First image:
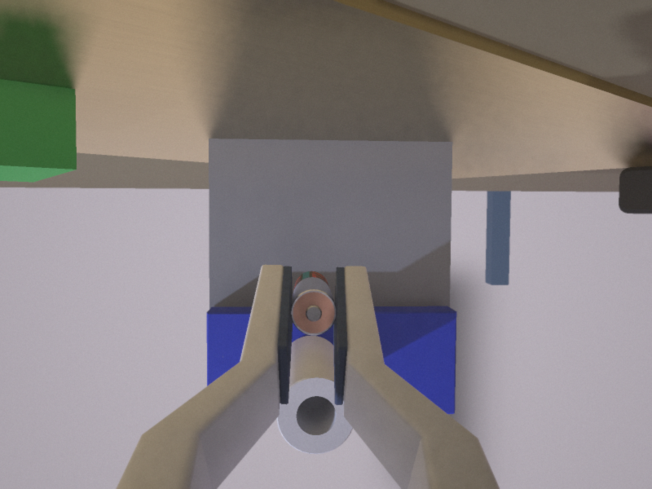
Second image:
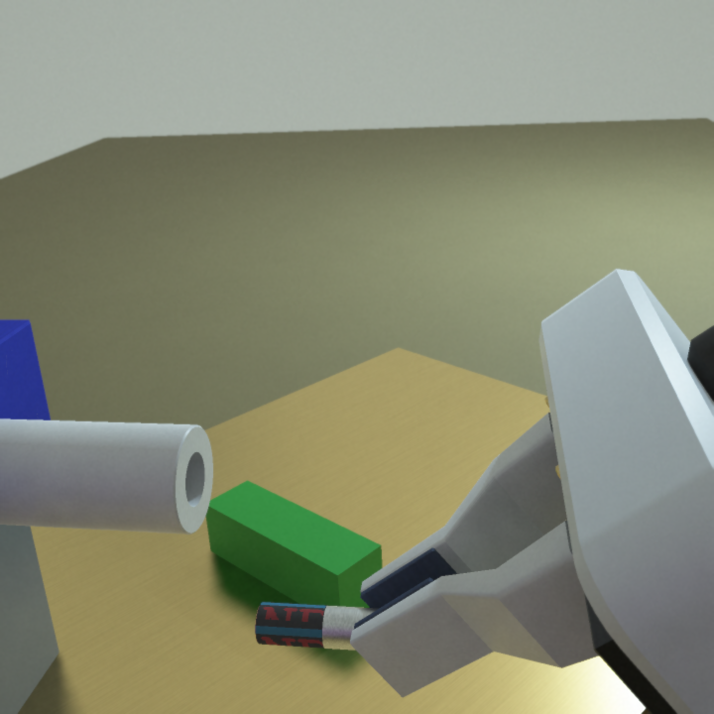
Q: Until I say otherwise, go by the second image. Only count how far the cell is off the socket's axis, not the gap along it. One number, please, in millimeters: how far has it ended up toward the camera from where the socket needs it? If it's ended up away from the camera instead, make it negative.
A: -27.6 mm
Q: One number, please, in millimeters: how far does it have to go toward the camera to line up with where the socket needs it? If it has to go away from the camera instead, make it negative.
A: +27.6 mm
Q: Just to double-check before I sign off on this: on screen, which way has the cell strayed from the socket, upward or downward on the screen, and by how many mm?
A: Downward, 34.1 mm
